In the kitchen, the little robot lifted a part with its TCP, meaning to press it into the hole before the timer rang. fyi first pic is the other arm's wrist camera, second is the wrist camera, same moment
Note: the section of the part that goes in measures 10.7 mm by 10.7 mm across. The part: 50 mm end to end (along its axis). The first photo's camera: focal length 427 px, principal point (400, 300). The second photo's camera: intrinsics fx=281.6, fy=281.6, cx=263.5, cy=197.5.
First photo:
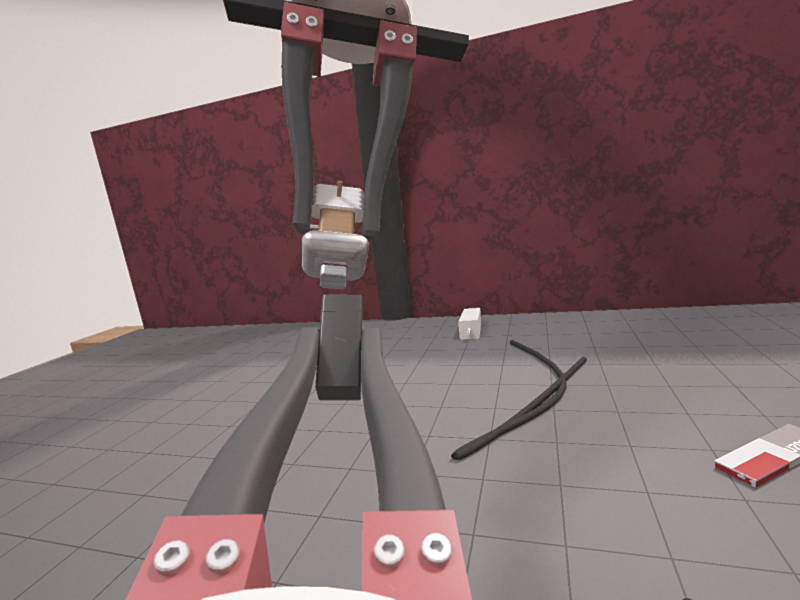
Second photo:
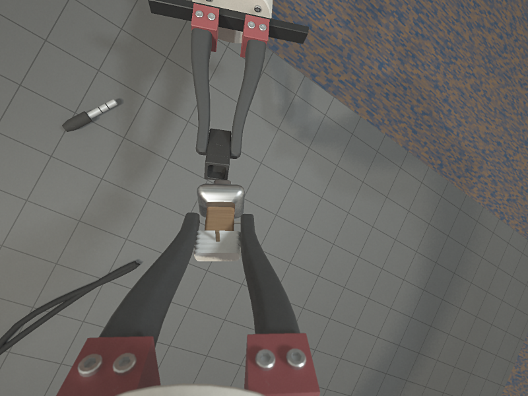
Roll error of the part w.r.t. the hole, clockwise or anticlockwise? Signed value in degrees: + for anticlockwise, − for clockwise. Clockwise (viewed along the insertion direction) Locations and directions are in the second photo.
6
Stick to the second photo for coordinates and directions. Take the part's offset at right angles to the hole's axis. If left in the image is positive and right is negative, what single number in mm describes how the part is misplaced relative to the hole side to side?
-4.5 mm
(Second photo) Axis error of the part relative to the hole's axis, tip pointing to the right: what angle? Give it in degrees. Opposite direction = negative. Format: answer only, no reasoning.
0
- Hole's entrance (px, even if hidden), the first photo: (343, 304)
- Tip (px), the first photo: (333, 281)
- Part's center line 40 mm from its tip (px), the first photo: (337, 208)
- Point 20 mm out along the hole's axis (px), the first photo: (345, 263)
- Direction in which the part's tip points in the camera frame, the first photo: [0.03, 0.86, -0.52]
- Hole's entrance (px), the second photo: (216, 172)
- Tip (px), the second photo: (222, 185)
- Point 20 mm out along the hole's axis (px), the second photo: (214, 195)
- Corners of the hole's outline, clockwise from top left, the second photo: (208, 164), (226, 167), (224, 179), (207, 177)
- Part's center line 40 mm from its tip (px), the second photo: (218, 240)
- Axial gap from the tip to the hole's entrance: 10.8 mm
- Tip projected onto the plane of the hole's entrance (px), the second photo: (223, 173)
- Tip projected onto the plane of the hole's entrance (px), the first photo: (331, 304)
